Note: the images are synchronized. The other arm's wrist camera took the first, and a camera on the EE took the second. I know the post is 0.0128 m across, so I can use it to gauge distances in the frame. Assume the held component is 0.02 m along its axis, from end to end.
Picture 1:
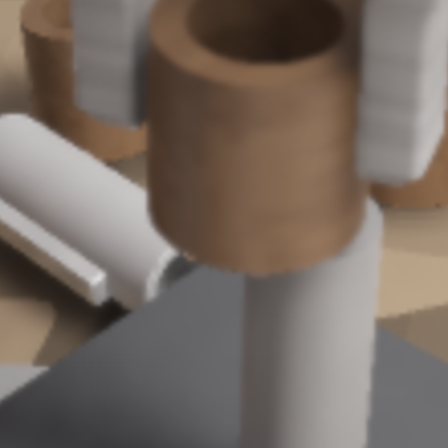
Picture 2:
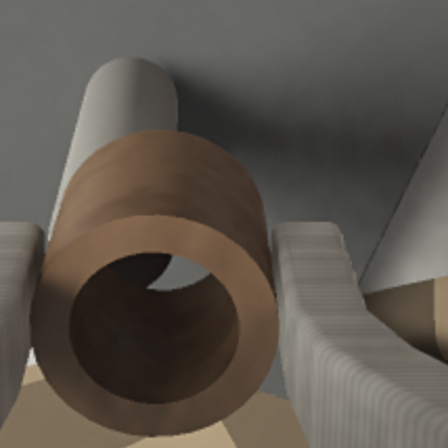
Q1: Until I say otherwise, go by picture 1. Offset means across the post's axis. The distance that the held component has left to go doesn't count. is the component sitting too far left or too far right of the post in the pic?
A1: too far left
